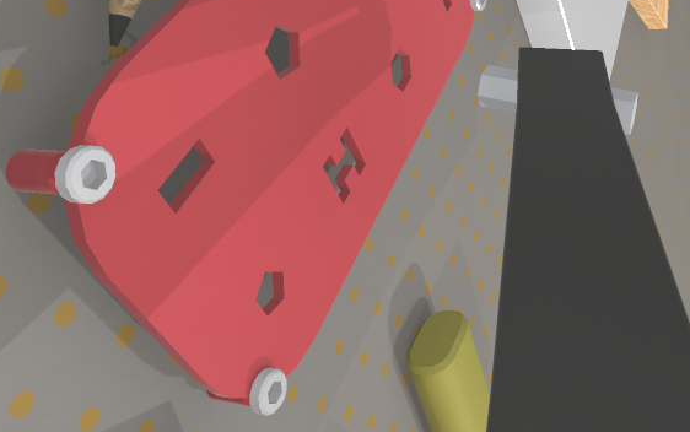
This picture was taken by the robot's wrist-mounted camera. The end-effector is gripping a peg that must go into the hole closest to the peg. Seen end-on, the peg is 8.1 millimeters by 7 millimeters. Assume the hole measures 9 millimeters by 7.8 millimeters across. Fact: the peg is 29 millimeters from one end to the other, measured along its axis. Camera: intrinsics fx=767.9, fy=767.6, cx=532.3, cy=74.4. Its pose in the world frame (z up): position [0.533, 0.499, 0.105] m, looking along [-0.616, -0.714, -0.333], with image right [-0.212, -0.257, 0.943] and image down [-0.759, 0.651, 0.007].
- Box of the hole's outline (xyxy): [391, 49, 410, 90]
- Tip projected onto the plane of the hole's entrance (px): (396, 84)

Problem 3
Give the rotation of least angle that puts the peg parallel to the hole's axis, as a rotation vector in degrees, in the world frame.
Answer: [1, 12, 0]

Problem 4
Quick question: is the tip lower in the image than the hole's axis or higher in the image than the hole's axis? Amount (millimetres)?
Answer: 3.0 mm lower

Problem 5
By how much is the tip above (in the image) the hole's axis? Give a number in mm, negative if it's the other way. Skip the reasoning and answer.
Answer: -3.0

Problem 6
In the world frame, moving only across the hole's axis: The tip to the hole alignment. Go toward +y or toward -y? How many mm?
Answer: 3.4 mm -y

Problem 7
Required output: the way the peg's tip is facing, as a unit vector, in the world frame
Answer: [0.20, -0.02, -0.98]

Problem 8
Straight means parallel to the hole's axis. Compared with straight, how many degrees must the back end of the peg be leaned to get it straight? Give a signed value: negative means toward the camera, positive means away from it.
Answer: -7°

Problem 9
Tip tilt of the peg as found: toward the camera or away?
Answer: As found, the tip is tilted 7° toward the camera.
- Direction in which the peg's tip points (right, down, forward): [-0.96, -0.17, 0.21]
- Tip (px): (484, 85)
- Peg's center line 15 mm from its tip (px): (558, 99)

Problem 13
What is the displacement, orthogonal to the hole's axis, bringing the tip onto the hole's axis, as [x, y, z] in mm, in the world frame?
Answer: [1.0, -3.4, 0.0]

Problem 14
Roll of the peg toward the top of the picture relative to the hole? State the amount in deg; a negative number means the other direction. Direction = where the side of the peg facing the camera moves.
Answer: 14

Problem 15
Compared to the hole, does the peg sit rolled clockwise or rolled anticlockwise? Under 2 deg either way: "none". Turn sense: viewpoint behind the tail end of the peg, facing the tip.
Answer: Clockwise

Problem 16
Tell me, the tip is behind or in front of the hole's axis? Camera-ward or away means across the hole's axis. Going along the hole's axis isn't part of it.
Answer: In front

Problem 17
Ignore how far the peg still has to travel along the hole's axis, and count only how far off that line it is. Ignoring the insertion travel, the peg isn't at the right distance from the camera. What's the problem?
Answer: It's too close to the camera.
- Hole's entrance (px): (401, 70)

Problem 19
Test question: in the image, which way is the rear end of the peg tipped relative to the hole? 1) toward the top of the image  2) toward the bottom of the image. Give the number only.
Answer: 2

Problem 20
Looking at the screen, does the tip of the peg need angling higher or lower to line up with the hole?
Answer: Lower
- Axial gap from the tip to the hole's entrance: 19.4 mm
